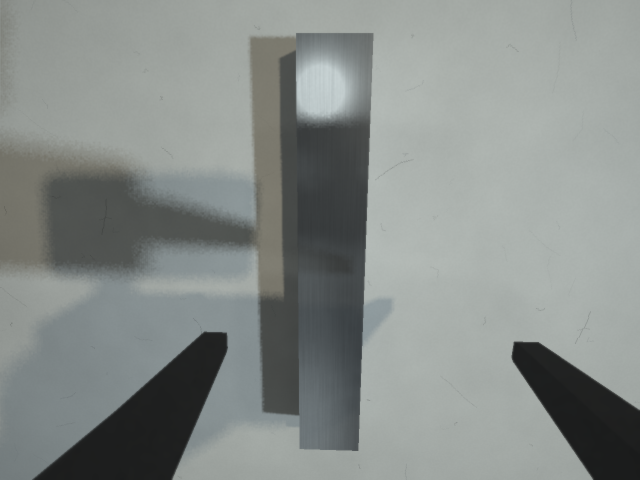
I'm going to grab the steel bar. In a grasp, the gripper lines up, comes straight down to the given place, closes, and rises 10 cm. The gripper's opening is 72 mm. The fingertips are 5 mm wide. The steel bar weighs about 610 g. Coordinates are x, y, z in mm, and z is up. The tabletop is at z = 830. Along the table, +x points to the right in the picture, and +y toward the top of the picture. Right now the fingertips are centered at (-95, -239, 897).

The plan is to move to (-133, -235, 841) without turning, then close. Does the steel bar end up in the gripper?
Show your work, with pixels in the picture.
Open fingertips: (166, 259) and (350, 264)
Their height above the table: 11 mm
Way in: a finger hits the steel bar at (363, 265).
Answer: No.

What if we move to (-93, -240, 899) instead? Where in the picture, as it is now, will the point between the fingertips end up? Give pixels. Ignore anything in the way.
(377, 354)

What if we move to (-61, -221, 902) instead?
(523, 289)

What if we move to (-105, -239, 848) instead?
(329, 277)

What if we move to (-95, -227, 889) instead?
(367, 289)

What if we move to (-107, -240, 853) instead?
(323, 287)

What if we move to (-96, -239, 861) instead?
(356, 292)

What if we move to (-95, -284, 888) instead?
(361, 466)

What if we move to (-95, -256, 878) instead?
(361, 363)
